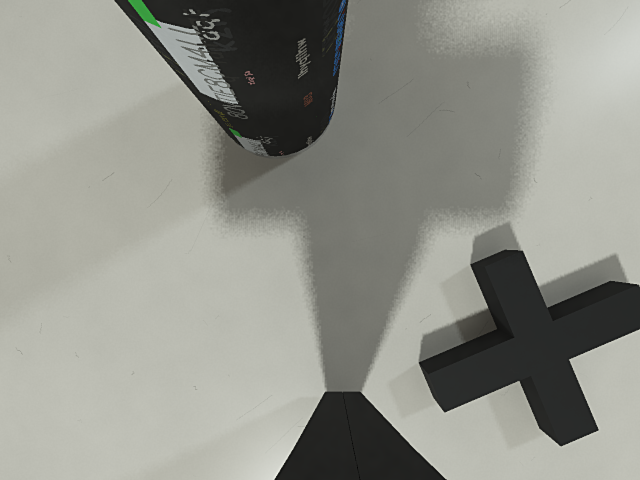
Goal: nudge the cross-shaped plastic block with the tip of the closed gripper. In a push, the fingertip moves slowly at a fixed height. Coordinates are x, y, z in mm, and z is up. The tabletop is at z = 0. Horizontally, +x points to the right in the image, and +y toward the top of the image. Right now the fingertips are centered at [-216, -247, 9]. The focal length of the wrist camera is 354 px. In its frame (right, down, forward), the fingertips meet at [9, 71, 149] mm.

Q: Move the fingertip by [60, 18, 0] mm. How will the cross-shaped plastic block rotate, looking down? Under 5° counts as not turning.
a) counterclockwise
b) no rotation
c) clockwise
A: b
